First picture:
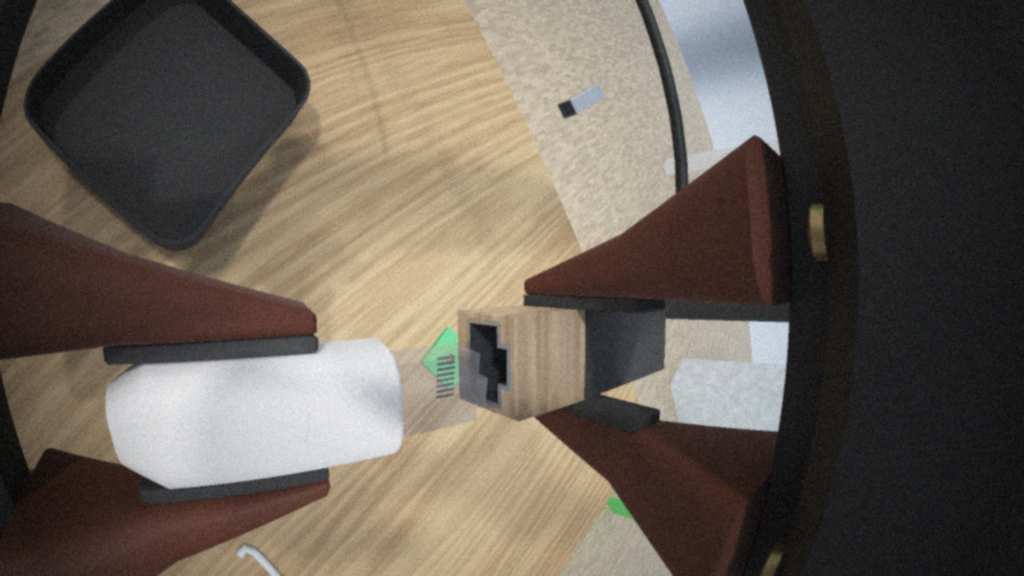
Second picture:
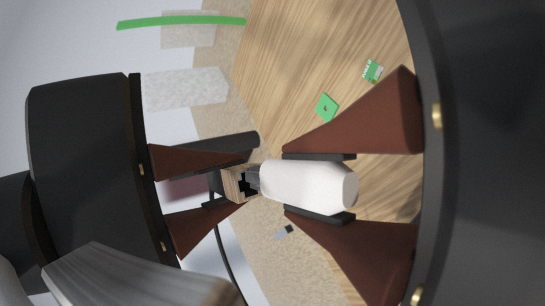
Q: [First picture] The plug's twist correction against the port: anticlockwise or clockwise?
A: The twist correction is anticlockwise.
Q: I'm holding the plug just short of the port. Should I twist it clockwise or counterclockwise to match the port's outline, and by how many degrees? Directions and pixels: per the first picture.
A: Counterclockwise, 8 degrees.
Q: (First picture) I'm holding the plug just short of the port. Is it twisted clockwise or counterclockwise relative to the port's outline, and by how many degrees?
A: Clockwise, 8 degrees.
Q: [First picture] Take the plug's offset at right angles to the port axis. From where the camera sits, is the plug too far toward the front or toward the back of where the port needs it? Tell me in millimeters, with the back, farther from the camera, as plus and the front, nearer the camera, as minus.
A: +4.1 mm
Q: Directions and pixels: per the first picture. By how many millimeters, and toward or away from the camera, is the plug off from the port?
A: 4.1 mm away from the camera.
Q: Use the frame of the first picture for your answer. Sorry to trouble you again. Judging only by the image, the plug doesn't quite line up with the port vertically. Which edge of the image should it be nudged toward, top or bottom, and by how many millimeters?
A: Top, 2.6 mm
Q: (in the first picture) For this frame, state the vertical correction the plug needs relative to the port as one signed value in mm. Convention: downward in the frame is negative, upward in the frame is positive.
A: +2.6 mm
